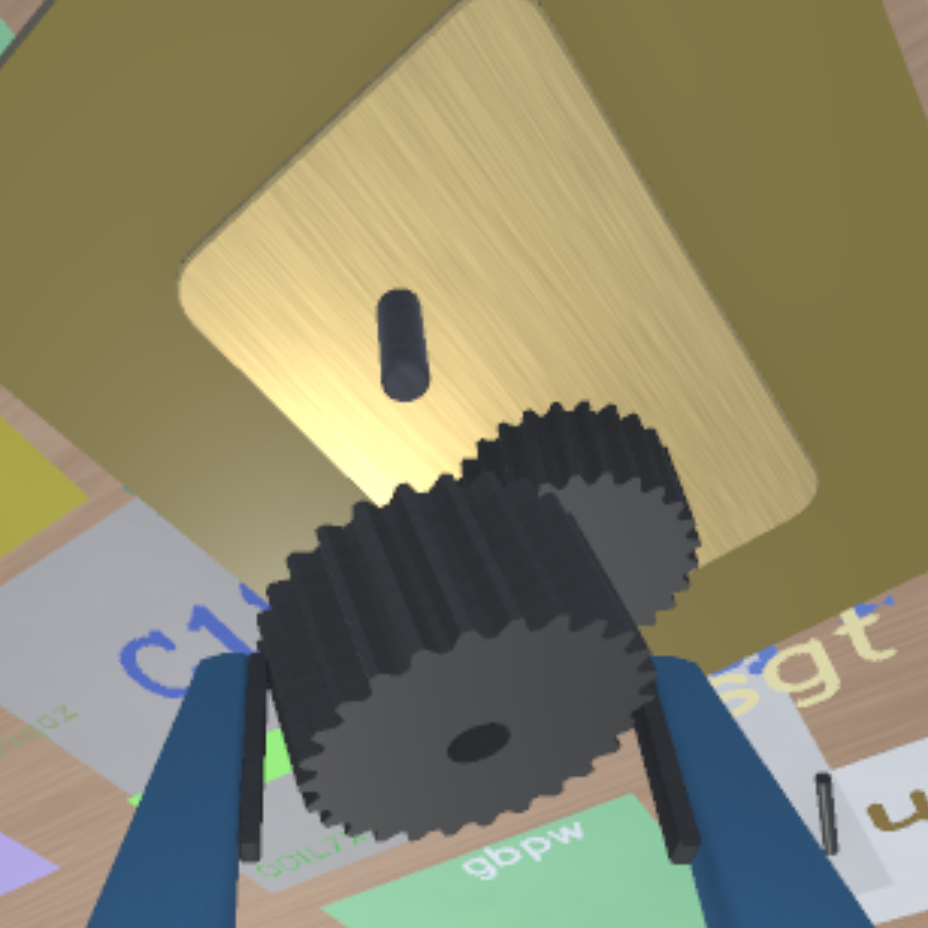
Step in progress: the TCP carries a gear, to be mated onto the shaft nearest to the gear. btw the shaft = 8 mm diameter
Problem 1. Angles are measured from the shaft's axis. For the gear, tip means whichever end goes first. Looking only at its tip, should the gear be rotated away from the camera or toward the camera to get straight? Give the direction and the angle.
Away from the camera, 8°

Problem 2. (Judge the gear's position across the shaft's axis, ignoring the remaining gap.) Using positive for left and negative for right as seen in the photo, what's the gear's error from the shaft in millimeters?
+1 mm

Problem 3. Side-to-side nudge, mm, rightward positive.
1 mm

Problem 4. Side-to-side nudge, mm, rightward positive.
1 mm

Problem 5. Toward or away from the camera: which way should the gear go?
Toward the camera

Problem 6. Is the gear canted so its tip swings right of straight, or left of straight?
Left

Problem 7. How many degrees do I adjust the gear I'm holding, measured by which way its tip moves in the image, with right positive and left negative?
14°
